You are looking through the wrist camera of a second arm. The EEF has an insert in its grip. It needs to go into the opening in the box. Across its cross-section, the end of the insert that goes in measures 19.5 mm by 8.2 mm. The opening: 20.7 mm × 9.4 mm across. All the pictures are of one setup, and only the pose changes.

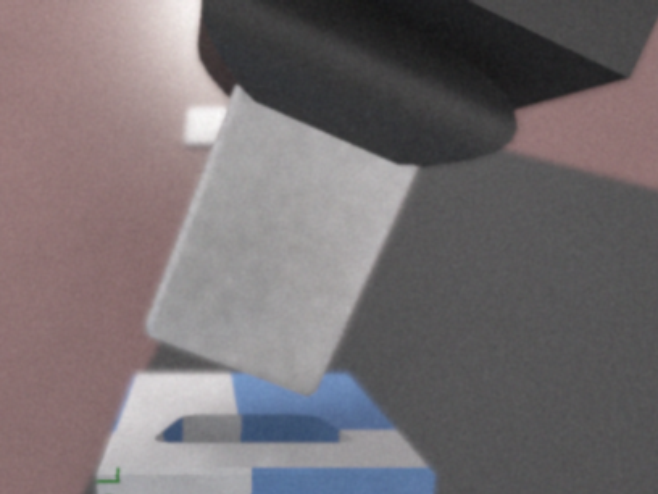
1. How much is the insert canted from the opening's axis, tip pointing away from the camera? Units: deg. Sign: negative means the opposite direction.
-2
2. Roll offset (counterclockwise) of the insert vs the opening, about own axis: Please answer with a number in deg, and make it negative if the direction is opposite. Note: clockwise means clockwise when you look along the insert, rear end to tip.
2
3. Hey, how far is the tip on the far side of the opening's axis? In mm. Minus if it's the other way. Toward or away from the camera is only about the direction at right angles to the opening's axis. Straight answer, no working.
2.1

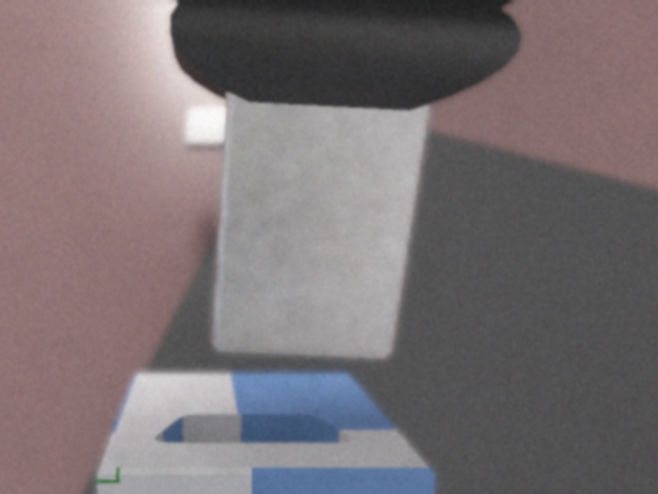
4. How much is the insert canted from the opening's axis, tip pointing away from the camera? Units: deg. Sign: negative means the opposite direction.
4
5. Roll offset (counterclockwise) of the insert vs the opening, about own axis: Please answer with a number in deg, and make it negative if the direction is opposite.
1
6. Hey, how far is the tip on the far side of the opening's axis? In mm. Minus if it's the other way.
4.8

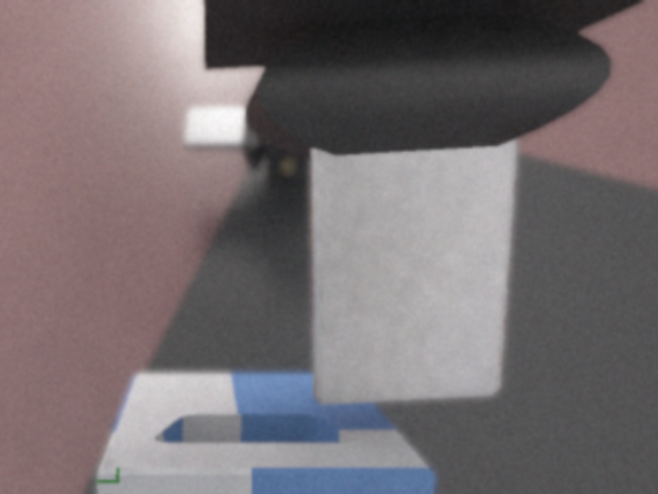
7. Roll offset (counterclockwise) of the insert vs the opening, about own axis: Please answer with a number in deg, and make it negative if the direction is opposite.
0
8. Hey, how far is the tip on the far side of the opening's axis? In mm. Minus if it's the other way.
4.4

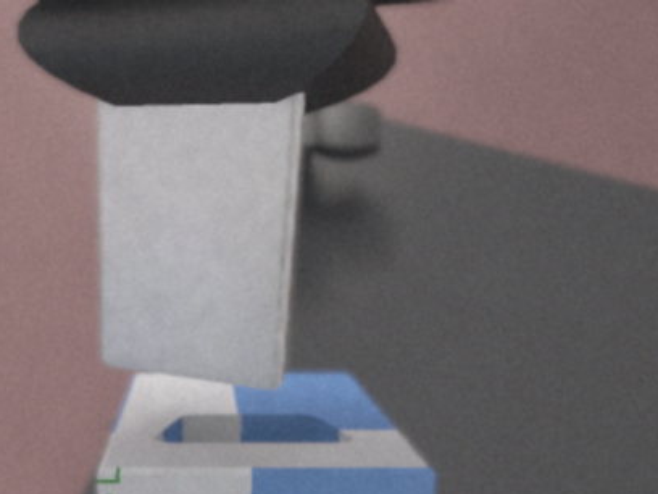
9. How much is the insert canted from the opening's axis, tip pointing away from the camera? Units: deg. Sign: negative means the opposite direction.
0
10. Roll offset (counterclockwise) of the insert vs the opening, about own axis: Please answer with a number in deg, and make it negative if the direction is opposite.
-23
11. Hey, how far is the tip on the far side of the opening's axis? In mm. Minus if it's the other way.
-3.1

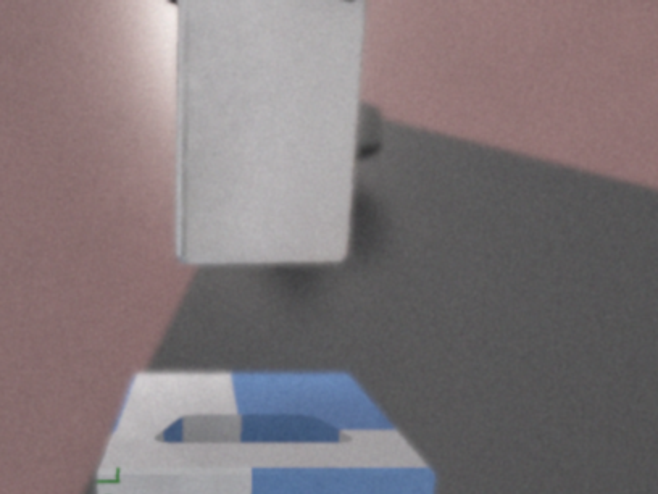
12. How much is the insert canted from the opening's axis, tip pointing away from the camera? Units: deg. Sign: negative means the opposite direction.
0
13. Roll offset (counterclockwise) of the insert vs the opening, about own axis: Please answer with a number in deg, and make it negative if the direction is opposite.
22
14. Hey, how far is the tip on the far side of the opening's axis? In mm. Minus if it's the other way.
3.3

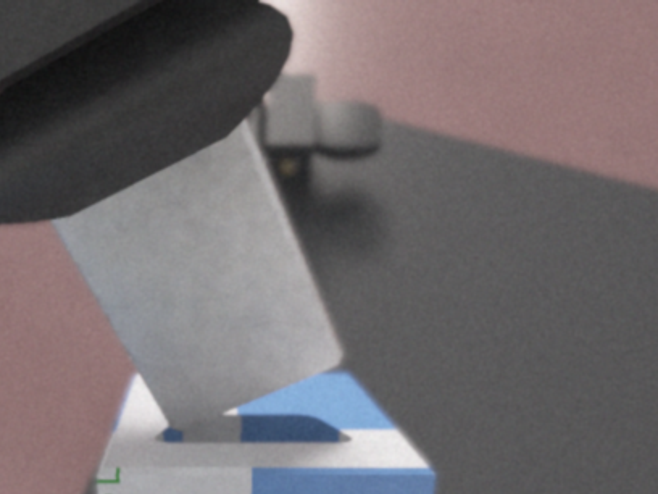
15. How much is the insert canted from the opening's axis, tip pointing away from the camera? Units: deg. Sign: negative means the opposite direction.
15
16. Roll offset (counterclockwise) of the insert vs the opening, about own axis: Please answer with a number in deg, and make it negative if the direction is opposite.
-2
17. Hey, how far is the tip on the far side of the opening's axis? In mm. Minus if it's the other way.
0.4

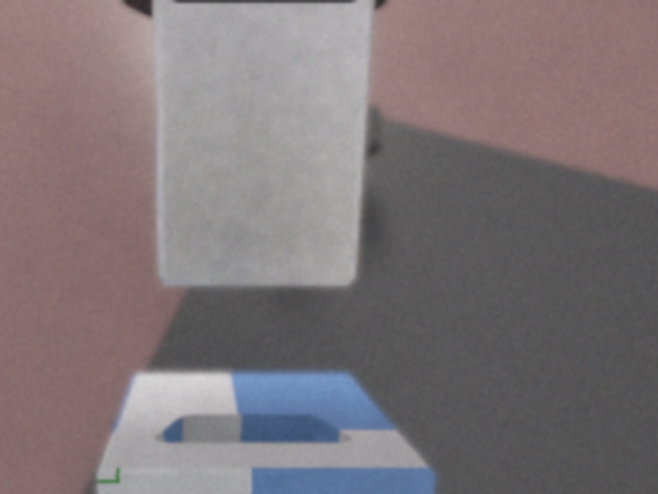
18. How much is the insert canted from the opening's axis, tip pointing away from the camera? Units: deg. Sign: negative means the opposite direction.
0
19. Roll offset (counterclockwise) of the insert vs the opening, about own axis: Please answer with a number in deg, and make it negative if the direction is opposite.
0
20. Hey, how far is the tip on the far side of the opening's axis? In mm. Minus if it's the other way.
0.0

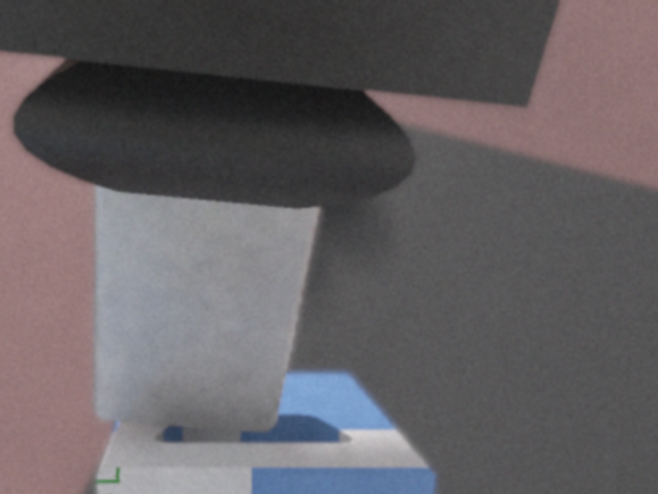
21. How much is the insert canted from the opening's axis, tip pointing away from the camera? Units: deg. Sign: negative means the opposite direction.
19
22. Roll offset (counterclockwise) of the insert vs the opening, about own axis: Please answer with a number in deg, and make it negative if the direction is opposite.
1
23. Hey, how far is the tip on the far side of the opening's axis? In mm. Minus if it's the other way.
1.3
